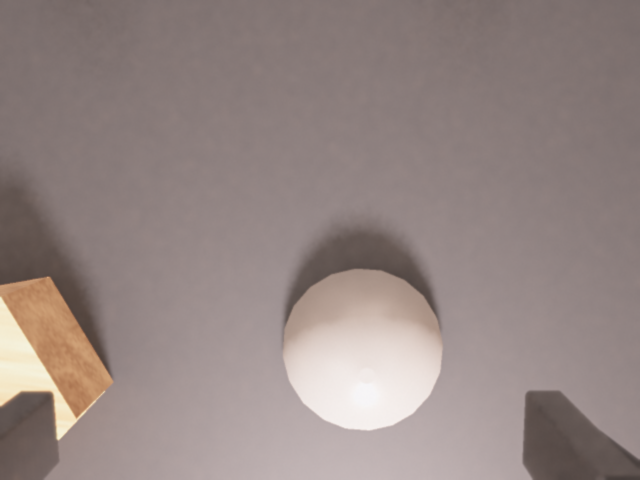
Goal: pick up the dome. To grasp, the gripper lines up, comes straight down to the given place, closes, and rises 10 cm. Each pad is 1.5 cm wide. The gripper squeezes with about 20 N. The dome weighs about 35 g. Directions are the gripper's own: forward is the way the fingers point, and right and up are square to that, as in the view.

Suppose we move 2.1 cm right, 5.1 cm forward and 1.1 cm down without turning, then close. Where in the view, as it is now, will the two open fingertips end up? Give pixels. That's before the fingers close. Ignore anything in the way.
[201, 385] and [535, 385]

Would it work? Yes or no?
No
